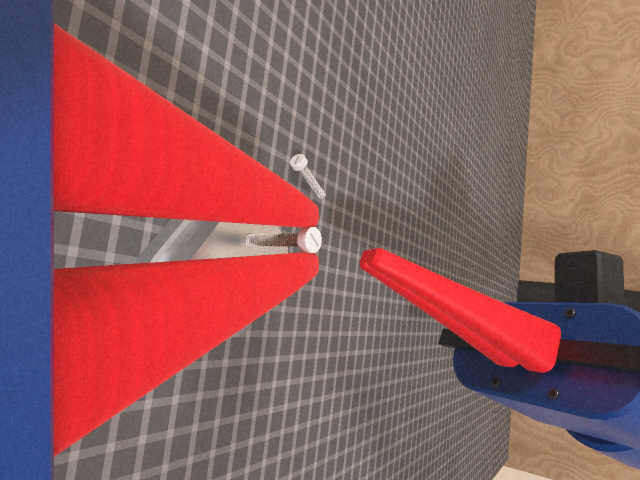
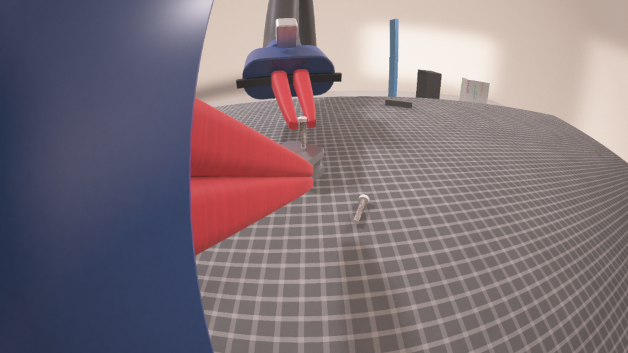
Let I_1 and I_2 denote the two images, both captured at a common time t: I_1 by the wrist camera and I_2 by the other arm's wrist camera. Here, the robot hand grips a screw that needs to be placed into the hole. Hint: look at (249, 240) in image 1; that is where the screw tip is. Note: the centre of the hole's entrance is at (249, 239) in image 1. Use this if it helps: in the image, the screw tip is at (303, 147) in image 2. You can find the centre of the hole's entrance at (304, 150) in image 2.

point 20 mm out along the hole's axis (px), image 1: (299, 241)
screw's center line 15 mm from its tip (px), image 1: (284, 240)
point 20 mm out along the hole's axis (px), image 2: (302, 128)
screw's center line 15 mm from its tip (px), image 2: (302, 130)
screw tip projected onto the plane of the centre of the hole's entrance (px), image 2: (303, 149)
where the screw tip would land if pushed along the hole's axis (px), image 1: (244, 239)
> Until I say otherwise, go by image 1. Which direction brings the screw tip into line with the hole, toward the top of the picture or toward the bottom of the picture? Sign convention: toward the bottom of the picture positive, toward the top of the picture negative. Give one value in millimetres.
-0.2
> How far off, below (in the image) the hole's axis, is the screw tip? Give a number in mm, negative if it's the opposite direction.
0.2
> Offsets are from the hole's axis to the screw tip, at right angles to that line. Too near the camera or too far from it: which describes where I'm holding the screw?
Too near the camera.
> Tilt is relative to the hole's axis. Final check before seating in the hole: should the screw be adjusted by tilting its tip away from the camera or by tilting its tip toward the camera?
It should be adjusted by tilting its tip 5° toward the camera.
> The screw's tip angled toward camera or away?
away
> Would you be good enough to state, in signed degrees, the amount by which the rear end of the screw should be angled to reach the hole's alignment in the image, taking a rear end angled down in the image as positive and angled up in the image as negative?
+2°
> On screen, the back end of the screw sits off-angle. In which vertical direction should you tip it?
Down
